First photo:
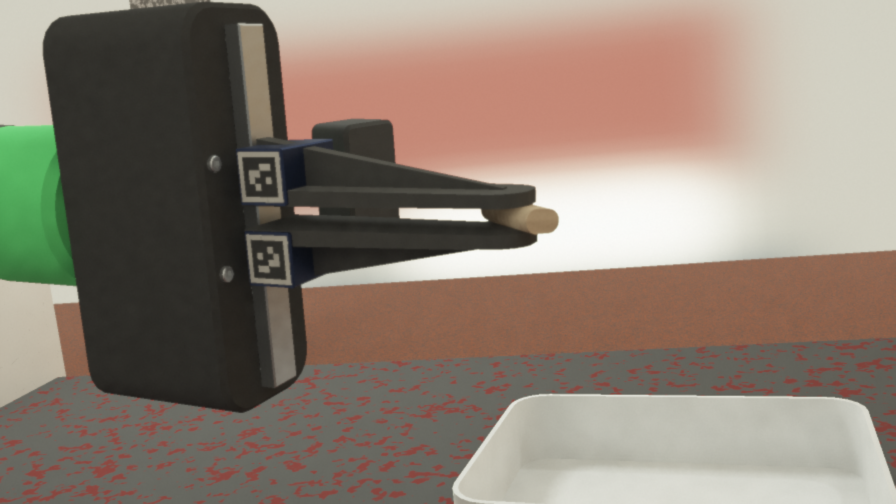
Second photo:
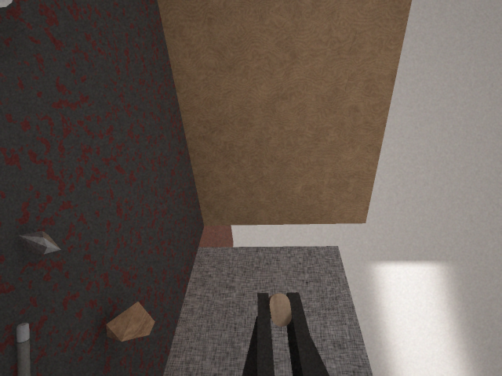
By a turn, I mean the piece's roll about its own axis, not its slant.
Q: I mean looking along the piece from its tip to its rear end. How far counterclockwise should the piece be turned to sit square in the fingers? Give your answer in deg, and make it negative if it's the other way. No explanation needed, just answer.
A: +5
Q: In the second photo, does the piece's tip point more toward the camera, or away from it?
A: Away
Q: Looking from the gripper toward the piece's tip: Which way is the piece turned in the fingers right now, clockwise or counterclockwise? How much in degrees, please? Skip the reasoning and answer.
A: Counterclockwise, 5 deg
